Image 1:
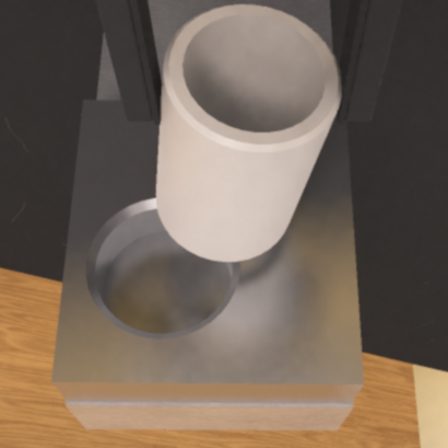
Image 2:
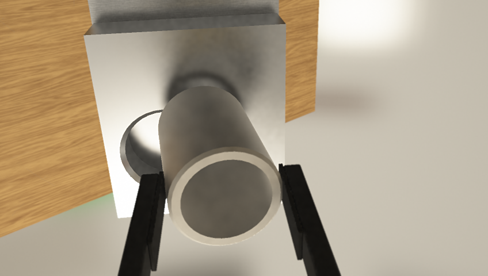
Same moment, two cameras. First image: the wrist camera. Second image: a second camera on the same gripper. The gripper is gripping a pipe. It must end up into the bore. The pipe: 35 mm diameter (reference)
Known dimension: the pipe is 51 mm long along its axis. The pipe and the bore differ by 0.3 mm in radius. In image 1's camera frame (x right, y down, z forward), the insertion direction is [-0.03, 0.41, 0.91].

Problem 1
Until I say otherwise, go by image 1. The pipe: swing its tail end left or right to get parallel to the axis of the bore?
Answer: Left
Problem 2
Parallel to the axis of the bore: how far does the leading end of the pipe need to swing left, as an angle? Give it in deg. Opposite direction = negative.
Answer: -6.5
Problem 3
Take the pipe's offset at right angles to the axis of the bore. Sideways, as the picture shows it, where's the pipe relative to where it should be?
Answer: Too far right
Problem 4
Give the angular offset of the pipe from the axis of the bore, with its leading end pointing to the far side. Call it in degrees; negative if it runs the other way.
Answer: 1.1
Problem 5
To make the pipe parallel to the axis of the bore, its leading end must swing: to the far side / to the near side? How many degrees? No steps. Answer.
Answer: Near side, 1.1 deg
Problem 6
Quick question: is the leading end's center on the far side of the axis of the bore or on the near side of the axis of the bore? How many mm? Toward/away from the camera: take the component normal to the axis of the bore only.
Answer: Far side, 12.8 mm
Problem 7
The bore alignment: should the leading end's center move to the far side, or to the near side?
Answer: Near side
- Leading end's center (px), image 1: [224, 199]
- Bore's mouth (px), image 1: [163, 265]
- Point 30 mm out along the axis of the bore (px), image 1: [152, 209]
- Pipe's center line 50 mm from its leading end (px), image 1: [254, 74]
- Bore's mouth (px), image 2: [167, 152]
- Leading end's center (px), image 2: [203, 128]
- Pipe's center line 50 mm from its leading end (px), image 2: [226, 198]
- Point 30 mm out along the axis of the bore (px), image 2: [164, 191]
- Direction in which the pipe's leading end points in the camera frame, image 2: [-0.22, -0.44, 0.87]
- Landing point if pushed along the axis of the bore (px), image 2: [202, 118]
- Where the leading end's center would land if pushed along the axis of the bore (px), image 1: [224, 215]
